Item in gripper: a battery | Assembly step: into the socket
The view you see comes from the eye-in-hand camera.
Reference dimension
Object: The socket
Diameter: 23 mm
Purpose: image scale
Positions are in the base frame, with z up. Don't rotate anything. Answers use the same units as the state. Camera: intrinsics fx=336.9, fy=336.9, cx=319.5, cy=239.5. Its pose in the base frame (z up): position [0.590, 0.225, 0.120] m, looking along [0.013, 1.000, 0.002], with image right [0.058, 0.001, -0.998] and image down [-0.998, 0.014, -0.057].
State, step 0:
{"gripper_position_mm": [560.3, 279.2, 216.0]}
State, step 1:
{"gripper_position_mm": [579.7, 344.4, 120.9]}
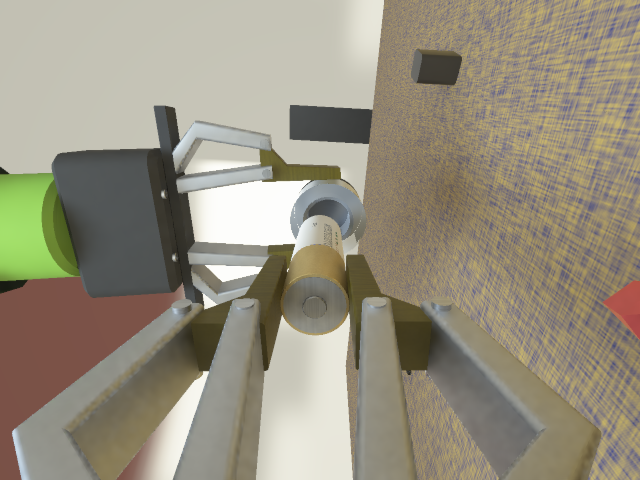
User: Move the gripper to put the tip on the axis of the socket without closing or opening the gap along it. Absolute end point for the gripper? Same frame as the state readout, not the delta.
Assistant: [583.7, 343.0, 117.1]
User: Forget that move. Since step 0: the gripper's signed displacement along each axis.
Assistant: [19.4, 65.2, -95.1]
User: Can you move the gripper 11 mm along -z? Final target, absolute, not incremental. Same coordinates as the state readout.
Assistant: [579.7, 344.4, 109.9]
